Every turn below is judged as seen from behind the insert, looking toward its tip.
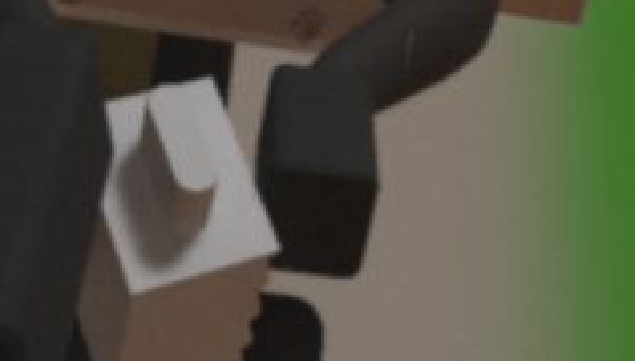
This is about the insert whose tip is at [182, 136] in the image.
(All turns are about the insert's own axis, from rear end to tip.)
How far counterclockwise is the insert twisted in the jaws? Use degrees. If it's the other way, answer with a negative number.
-26

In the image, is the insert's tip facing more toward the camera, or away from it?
toward
